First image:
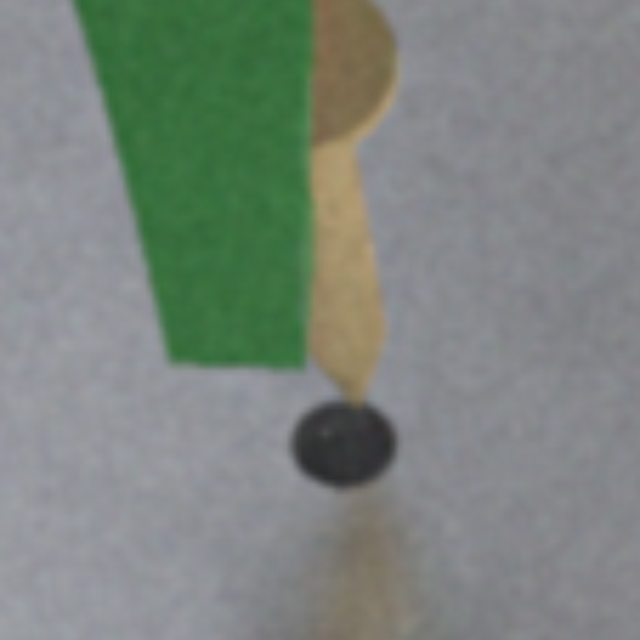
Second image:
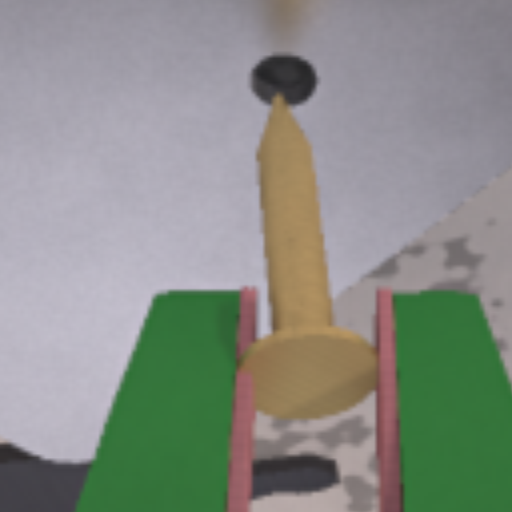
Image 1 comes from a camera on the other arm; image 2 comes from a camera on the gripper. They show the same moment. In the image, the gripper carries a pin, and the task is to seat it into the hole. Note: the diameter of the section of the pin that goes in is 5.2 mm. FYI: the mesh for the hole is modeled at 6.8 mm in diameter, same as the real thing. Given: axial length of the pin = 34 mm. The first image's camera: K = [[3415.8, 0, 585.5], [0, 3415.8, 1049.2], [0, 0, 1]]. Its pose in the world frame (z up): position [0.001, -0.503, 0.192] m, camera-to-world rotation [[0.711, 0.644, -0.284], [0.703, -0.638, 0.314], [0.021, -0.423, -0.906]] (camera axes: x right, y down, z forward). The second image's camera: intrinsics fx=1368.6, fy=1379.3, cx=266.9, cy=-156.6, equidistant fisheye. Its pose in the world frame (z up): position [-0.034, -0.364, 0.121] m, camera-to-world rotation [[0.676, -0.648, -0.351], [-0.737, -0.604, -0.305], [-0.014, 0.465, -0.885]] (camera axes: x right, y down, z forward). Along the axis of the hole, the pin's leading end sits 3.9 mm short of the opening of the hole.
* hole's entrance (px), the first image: (343, 443)
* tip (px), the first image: (357, 401)
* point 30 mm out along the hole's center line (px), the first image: (320, 127)
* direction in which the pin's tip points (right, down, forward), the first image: [0.04, 0.35, 0.93]
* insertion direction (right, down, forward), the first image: [-0.02, 0.42, 0.91]
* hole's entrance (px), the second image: (283, 81)
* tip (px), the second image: (278, 97)
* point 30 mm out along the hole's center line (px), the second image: (281, 300)
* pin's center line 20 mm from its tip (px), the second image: (294, 250)
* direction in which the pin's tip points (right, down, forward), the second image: [-0.06, -0.52, 0.85]
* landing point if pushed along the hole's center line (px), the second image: (278, 73)
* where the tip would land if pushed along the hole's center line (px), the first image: (360, 438)

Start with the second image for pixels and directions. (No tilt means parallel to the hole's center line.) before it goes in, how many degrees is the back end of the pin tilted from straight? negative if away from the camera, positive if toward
-4°

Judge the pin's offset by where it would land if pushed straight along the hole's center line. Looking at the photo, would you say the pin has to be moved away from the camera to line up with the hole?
Yes

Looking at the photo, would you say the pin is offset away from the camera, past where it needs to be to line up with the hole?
No

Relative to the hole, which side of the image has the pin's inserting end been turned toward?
Left

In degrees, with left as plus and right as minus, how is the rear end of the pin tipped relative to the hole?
-4°

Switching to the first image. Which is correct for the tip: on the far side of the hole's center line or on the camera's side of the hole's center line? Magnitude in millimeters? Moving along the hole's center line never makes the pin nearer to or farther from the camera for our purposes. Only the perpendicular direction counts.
0.3 mm to the far side
